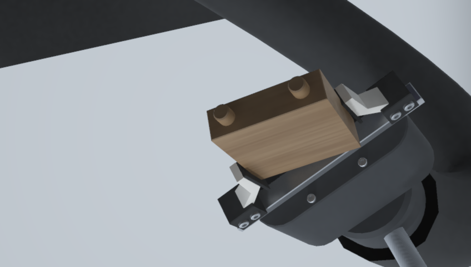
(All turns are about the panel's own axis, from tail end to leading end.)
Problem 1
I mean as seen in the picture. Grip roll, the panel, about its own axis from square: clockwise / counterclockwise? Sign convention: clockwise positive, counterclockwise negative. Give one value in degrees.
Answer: 17
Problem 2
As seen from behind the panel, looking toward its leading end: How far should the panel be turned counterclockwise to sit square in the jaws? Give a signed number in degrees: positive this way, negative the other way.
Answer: -17
